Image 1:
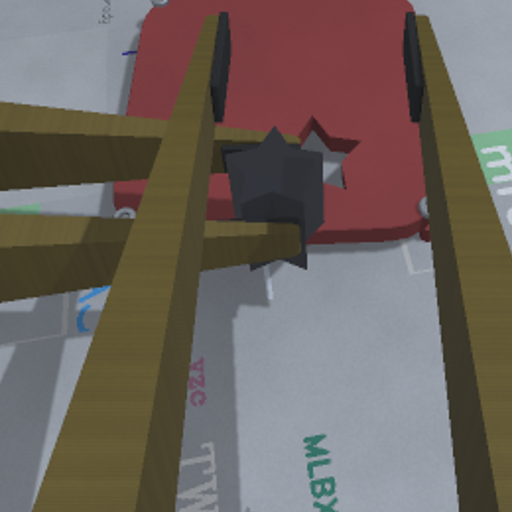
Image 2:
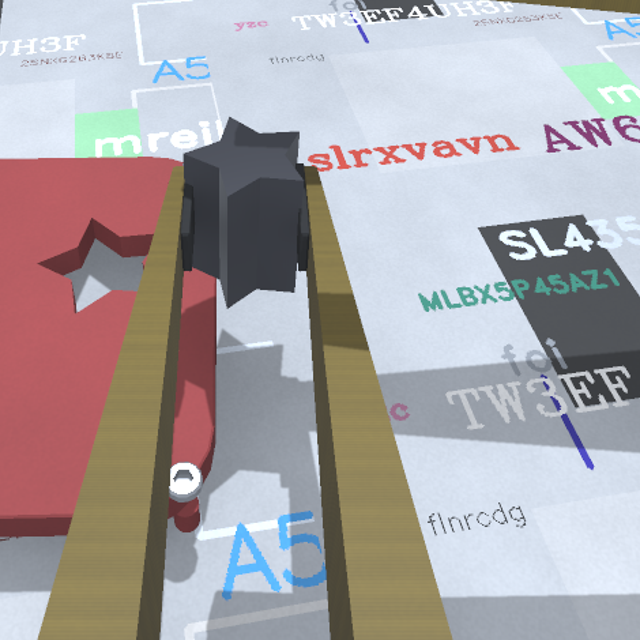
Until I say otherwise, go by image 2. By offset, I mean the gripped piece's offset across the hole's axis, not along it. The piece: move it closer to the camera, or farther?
Farther
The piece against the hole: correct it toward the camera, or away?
away
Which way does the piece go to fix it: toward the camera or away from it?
Away from the camera, 13 mm.
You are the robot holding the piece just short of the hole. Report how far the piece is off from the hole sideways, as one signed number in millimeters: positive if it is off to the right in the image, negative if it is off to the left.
+31 mm
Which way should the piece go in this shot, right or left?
It should go left.
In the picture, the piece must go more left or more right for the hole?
More left
